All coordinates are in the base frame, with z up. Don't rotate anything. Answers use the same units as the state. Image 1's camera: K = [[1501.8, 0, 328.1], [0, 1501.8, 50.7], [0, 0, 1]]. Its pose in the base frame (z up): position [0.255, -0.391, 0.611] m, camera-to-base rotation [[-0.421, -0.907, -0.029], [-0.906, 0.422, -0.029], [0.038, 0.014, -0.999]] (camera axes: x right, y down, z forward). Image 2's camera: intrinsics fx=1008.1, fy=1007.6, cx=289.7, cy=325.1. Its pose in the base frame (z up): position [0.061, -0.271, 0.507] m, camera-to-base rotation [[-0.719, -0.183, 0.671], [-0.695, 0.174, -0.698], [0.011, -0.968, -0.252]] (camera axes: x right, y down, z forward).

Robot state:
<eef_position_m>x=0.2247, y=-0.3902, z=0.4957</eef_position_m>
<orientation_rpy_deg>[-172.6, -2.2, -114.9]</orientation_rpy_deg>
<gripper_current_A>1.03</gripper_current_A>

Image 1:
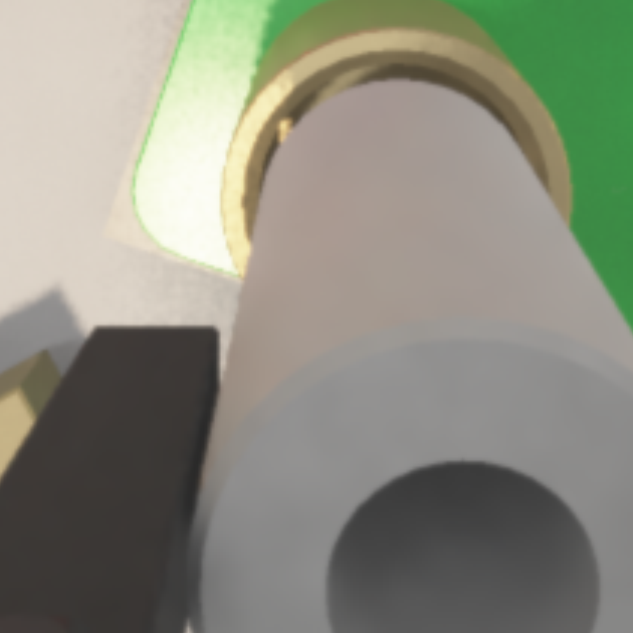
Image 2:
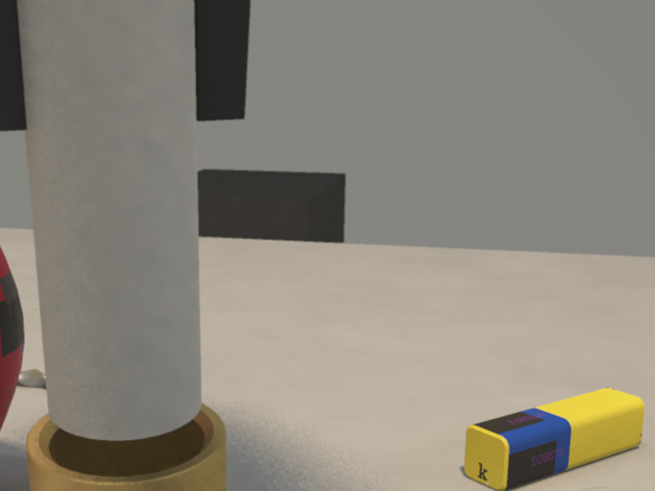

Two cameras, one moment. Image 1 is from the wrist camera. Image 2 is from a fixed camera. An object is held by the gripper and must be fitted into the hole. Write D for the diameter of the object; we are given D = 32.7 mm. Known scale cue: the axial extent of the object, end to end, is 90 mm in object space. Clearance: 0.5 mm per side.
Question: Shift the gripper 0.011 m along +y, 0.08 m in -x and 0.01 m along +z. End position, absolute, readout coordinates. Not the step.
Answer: x=0.1447, y=-0.3792, z=0.5057
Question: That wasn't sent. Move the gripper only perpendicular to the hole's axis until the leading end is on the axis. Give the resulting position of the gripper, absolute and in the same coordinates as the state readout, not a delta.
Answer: x=0.2248, y=-0.3902, z=0.4957
